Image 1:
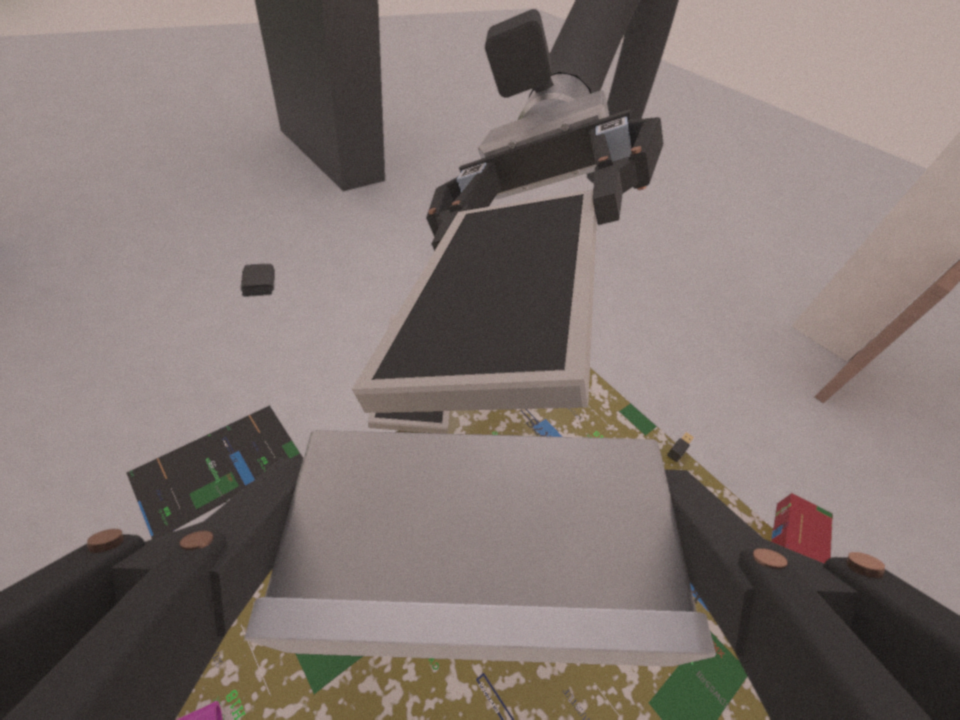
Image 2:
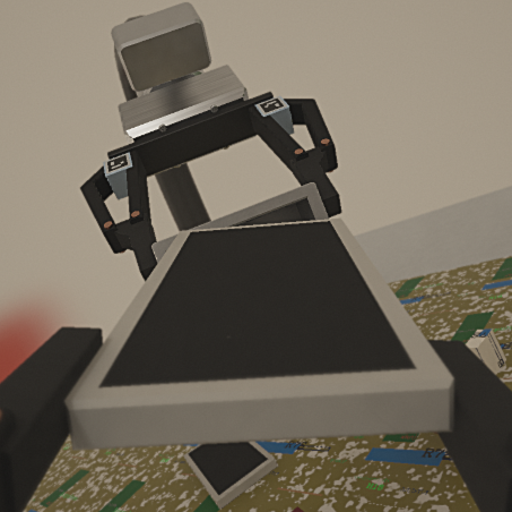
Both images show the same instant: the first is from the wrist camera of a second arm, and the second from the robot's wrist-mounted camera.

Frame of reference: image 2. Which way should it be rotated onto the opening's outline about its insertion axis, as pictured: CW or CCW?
CCW
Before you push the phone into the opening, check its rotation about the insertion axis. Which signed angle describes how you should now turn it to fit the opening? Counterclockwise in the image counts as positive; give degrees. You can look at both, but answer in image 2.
+16°
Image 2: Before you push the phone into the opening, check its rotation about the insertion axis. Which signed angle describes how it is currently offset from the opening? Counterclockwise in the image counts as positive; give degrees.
-16°
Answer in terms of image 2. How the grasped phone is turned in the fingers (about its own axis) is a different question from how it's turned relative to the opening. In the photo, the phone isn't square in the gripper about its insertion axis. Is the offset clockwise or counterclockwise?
Counterclockwise
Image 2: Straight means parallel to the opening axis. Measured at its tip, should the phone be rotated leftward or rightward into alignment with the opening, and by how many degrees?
Leftward, 5°
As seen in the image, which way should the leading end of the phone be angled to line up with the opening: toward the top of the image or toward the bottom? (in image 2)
bottom
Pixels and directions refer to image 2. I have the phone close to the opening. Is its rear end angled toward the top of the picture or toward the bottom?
Bottom
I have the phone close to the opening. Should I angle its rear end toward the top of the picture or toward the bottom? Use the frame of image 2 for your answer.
Top
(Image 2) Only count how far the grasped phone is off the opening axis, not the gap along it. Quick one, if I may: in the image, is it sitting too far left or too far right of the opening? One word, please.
right
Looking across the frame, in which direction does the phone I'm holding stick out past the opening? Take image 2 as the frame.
To the right.
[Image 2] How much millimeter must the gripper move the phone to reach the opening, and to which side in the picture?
6.8 mm to the left
